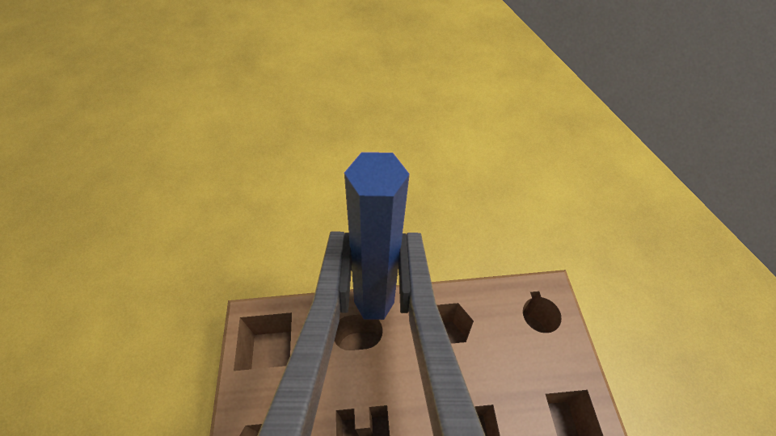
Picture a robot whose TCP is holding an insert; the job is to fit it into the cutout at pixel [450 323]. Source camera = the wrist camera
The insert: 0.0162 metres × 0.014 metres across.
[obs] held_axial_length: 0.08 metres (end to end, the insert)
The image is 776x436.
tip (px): (374, 302)
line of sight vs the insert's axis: 23°
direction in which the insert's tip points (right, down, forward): [-0.03, 0.57, 0.82]
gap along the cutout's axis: 1.6 mm
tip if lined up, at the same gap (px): (450, 321)
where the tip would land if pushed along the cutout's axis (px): (374, 304)
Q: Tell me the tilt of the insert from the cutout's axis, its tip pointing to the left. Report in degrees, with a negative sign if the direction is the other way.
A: 3
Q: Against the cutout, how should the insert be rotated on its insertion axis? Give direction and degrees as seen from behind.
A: Anticlockwise 5°
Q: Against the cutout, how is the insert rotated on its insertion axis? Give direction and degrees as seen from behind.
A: Clockwise 5°
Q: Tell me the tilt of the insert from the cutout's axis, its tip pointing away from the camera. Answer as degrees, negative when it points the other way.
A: 0
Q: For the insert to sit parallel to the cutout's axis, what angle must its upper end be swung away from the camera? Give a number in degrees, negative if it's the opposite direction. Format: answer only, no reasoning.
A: 0
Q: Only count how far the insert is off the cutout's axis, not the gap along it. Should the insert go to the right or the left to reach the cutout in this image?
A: The right
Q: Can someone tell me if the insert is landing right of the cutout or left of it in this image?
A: It's landing left of it.
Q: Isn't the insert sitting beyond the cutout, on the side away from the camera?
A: Yes
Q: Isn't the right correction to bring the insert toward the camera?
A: Yes
